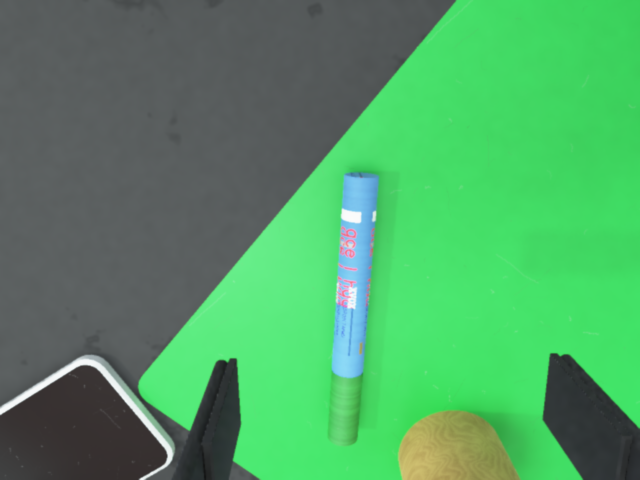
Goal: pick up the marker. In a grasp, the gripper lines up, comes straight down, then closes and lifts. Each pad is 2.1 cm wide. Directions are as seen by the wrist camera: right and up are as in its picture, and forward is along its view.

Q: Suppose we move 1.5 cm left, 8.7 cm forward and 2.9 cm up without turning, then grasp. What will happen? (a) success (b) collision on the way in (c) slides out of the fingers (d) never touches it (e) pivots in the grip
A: d

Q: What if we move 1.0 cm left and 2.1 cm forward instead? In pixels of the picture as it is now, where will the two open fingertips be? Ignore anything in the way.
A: (218, 372) and (485, 368)

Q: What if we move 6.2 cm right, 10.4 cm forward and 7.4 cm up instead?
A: (406, 169) and (584, 166)

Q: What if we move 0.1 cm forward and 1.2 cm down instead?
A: (240, 432) and (543, 428)

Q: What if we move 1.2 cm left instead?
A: (194, 391) and (500, 386)

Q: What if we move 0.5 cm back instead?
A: (236, 396) and (553, 391)

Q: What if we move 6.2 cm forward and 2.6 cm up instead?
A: (263, 277) and (477, 274)

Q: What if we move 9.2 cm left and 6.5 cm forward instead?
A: (30, 344) and (241, 341)
